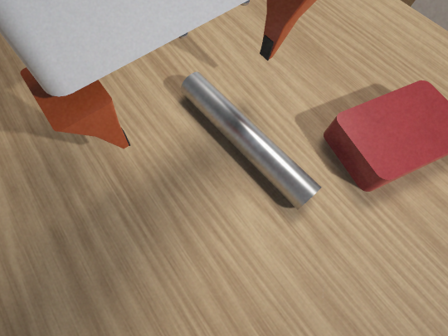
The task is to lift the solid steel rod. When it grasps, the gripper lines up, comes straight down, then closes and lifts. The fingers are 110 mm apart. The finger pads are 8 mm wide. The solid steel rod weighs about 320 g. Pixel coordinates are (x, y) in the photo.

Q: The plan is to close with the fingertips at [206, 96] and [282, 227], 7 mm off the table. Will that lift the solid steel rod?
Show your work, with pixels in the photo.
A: Way in: a finger hits the solid steel rod at [203, 86].
Answer: No
